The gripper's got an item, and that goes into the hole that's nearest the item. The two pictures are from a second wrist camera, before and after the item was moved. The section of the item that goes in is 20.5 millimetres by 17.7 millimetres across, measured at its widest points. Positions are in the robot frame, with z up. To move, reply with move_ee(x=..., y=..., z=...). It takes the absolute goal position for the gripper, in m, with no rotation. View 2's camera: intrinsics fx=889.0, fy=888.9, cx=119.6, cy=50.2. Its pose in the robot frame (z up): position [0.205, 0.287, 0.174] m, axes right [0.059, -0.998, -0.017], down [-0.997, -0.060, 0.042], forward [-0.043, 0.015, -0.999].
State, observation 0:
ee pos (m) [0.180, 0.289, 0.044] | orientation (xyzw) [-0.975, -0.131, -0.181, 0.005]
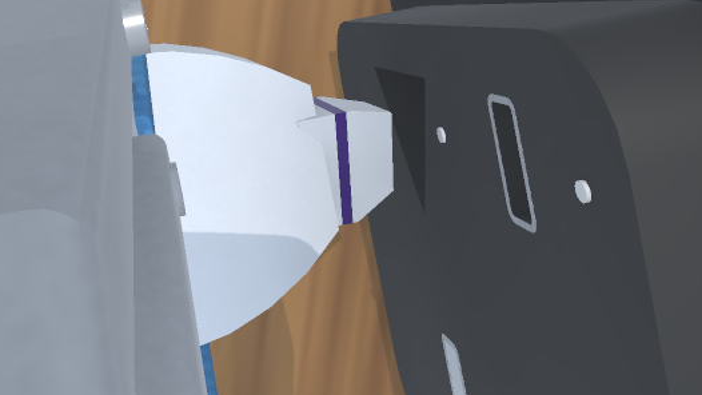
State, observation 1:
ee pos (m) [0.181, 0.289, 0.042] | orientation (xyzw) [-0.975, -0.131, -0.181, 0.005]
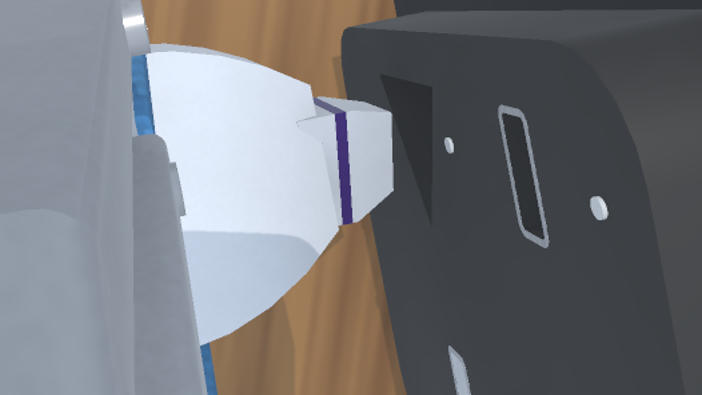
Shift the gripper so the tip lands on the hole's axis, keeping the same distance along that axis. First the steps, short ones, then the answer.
Now at [0.181, 0.289, 0.042]
Move by [0.000, 0.000, 0.001]
x: 0.181 + 0.000 = 0.181
y: 0.289 + 0.000 = 0.289
z: 0.042 + 0.001 = 0.043
Answer: move_ee(x=0.181, y=0.289, z=0.043)
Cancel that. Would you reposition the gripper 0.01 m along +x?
move_ee(x=0.191, y=0.289, z=0.042)
